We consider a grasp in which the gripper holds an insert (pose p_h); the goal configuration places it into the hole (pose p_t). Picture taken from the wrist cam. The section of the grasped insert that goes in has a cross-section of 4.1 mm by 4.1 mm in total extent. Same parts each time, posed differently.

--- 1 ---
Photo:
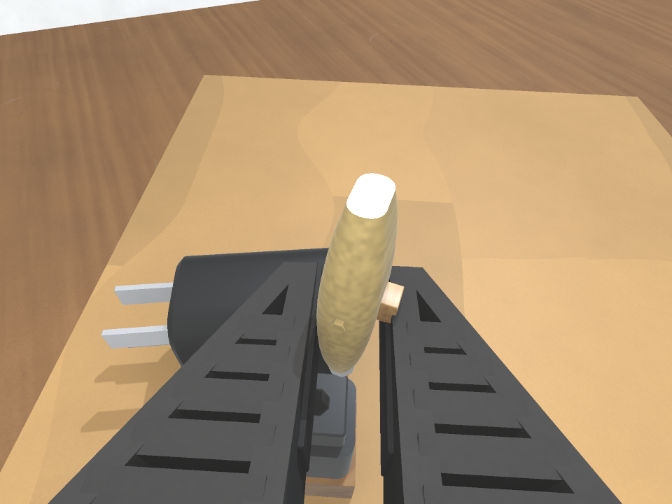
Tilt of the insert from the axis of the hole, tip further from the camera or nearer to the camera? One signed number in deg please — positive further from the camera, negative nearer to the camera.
-1
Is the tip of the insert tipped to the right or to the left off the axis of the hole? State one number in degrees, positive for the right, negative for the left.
-2
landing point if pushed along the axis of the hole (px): [337, 404]

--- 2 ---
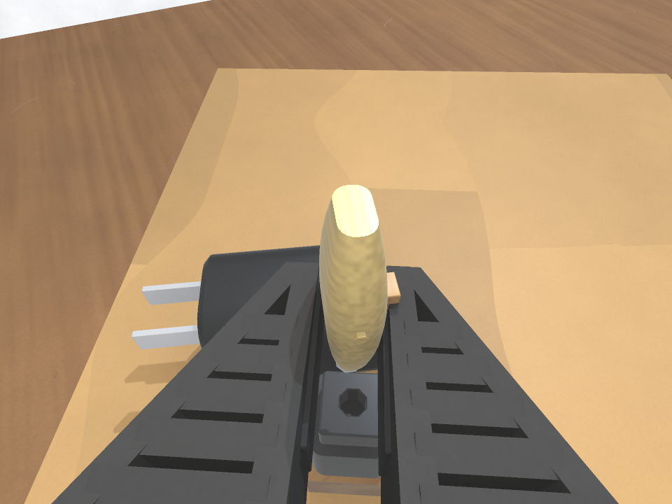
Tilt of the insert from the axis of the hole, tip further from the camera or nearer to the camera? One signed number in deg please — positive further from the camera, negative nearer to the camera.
2
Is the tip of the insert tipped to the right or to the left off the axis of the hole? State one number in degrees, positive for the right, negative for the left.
0
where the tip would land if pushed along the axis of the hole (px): [347, 393]

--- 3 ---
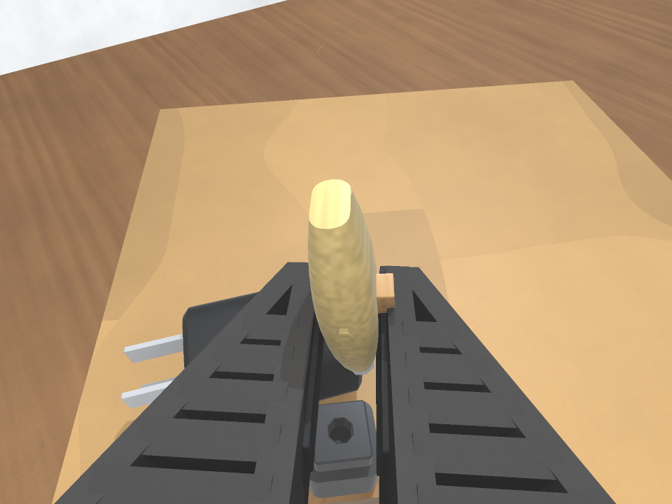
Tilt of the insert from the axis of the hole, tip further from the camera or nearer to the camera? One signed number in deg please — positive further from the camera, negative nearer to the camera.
1
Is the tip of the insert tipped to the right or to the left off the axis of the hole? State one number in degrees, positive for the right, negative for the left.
7
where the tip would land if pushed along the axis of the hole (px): [356, 421]

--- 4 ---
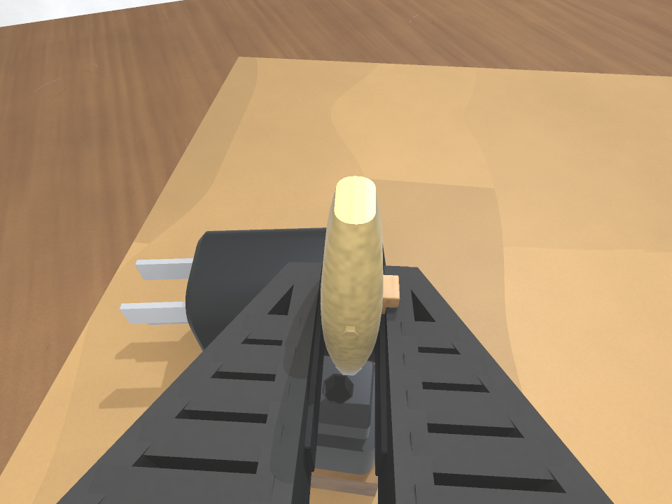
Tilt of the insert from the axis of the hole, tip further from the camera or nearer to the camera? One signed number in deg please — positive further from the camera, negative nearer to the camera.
0
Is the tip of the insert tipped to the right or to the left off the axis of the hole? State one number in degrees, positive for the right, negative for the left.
0
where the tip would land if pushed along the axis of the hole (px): [348, 382]

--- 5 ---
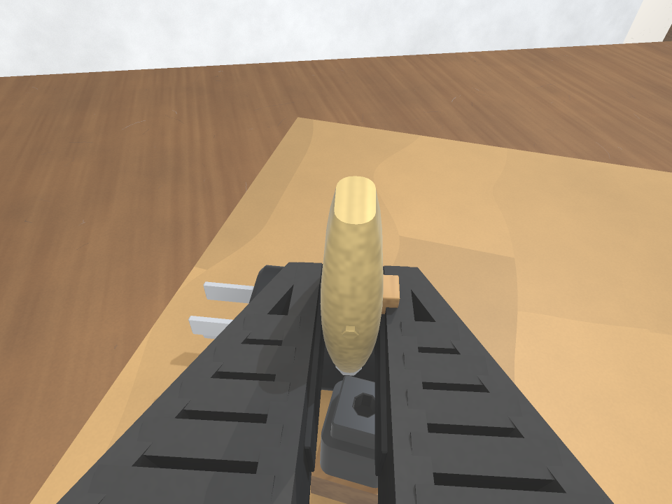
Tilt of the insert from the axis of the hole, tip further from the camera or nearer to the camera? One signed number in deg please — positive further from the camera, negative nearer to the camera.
7
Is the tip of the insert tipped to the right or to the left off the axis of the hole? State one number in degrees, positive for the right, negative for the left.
2
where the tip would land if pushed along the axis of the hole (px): [341, 430]

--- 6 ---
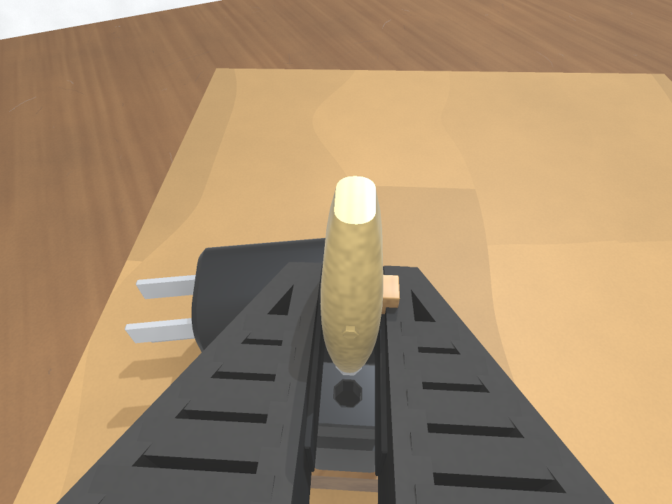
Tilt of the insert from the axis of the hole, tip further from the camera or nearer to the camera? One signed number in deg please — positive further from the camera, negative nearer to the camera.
0
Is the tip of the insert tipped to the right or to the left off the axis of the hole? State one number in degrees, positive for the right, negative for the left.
0
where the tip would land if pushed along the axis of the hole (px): [347, 393]

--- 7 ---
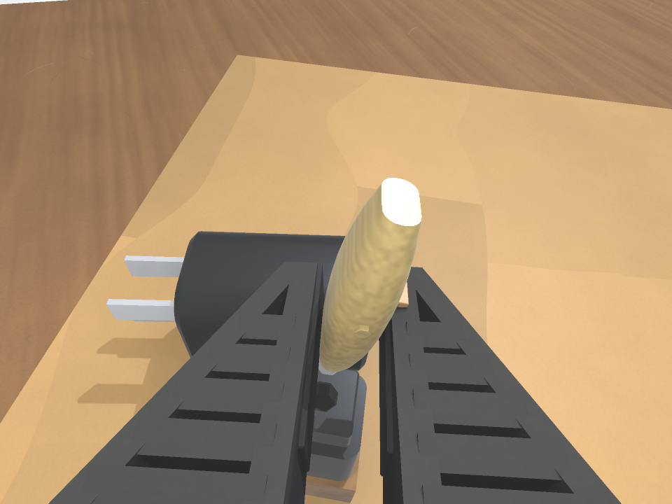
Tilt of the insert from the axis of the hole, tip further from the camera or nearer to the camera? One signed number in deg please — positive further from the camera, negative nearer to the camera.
-1
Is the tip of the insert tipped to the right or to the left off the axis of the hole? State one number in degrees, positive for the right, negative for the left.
-9
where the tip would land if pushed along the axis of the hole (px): [324, 388]
